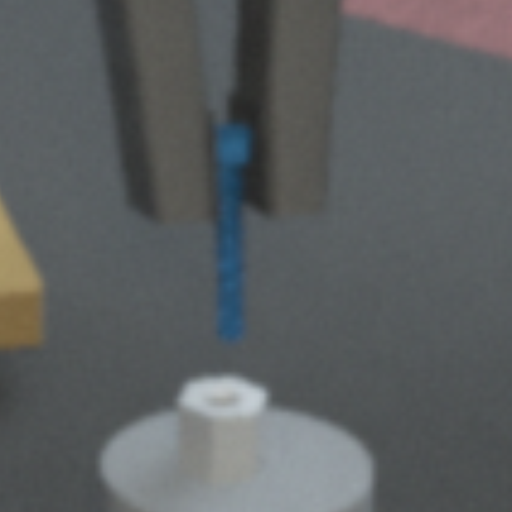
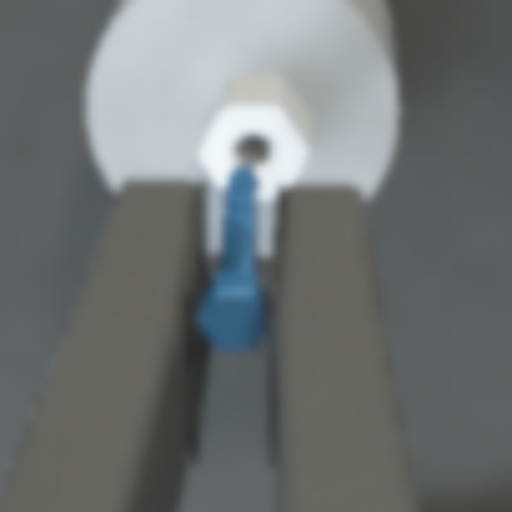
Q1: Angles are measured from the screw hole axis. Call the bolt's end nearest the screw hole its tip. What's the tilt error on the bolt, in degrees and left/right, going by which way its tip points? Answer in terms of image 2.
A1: 2° left

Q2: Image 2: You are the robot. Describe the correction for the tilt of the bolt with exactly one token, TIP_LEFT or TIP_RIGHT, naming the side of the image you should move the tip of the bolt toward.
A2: TIP_RIGHT

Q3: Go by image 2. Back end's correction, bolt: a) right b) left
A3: b

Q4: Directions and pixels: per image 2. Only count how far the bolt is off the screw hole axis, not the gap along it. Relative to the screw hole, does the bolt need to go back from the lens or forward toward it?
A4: Back from the lens, 1.1 mm.
